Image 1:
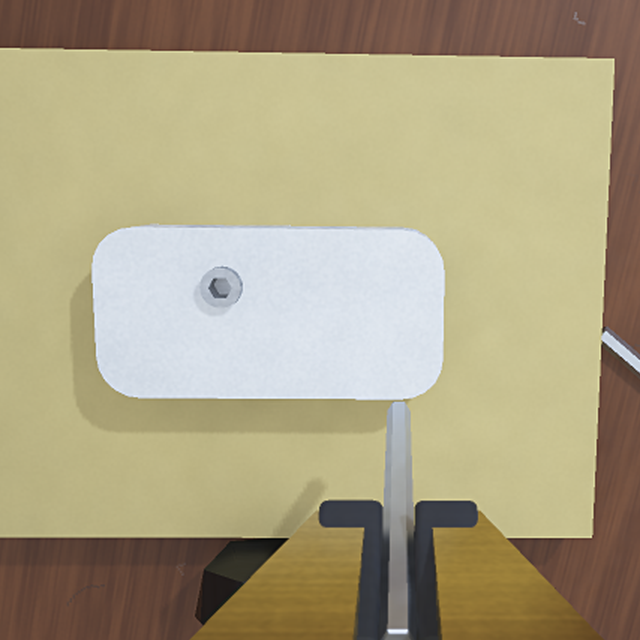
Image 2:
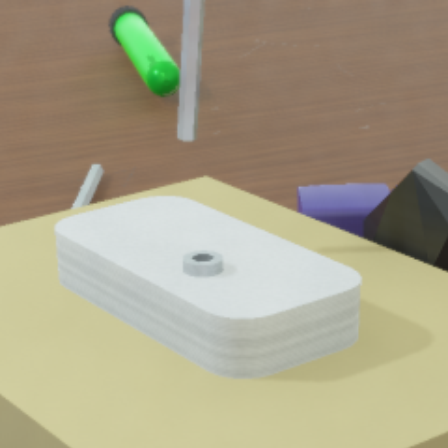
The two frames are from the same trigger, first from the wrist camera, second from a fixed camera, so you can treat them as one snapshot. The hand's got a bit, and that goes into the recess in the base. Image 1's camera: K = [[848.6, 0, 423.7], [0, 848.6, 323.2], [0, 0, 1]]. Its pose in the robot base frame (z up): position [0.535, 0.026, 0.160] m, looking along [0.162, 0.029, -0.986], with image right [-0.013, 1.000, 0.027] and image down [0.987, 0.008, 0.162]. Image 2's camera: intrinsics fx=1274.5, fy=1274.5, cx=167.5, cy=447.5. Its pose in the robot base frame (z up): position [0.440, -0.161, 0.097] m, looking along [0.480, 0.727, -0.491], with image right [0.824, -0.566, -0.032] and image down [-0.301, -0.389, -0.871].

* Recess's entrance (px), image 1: (220, 288)
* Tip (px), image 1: (398, 410)
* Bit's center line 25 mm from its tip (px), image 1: (398, 481)
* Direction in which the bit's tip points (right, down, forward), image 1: [-0.03, -0.26, 0.97]
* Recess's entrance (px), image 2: (202, 257)
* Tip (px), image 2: (186, 139)
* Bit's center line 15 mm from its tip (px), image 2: (191, 53)
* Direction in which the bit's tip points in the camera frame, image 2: [-0.05, 0.90, 0.44]
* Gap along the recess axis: 10 mm
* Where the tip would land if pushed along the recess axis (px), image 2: (188, 191)
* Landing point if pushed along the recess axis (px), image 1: (398, 395)
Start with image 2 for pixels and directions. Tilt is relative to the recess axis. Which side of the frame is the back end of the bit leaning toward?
Right
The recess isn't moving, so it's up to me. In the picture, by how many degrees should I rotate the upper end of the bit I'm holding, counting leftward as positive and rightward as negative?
4.6°
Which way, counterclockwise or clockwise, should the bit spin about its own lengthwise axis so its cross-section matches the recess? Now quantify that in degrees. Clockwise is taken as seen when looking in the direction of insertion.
0.0 degrees
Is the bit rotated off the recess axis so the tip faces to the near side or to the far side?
Near side
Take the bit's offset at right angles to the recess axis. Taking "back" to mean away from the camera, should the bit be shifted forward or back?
forward
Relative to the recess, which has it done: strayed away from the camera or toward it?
away
